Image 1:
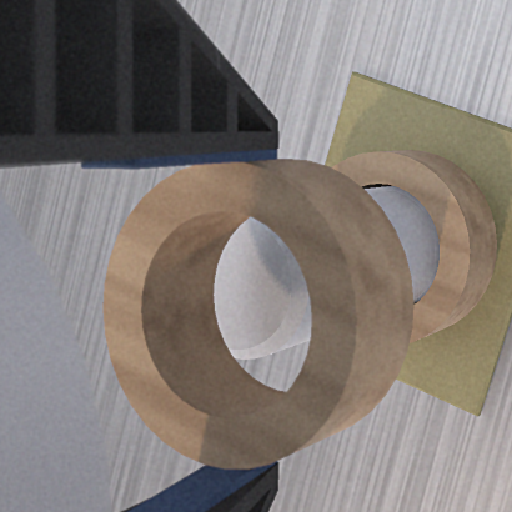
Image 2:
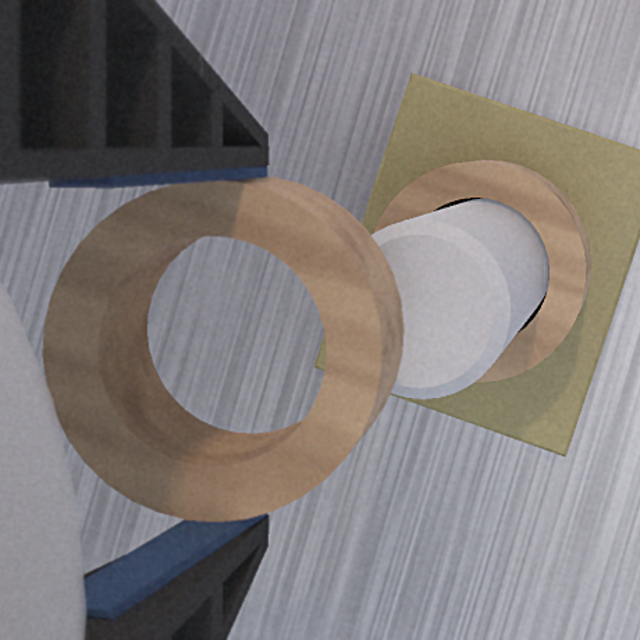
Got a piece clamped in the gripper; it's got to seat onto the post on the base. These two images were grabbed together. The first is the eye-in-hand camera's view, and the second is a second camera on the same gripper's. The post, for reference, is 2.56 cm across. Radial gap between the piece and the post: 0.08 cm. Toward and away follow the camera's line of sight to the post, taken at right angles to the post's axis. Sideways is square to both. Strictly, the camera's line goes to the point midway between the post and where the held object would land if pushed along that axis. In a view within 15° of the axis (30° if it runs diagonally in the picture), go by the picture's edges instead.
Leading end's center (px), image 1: [290, 298]
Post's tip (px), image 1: [233, 283]
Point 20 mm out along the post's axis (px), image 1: [150, 302]
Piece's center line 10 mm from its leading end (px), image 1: [247, 308]
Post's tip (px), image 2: [418, 311]
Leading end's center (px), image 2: [250, 329]
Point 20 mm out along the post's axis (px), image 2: [385, 334]
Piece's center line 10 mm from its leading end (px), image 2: [225, 343]
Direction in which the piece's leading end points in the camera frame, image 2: [0.03, -0.01, 1.00]
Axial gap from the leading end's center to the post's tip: 13.8 mm
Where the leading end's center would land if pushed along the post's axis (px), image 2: [284, 314]
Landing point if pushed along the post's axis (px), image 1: [339, 284]
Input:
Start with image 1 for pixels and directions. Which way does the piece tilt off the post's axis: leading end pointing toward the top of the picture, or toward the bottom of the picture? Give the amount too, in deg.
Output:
1° down
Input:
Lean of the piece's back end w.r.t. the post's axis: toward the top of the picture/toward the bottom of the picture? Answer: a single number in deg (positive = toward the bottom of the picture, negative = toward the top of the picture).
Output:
-1
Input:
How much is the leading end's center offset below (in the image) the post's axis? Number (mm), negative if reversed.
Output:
4.4
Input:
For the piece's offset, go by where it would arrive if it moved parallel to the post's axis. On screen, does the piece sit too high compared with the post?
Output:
No
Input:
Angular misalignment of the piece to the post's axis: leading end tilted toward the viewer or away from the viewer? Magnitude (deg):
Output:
2° toward
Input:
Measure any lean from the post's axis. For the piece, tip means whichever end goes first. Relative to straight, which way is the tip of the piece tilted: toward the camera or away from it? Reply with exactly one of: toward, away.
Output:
toward
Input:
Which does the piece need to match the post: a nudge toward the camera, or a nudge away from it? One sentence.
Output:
It needs a nudge away from the camera.
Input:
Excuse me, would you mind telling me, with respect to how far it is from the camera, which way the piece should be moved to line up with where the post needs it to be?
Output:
Farther from the camera
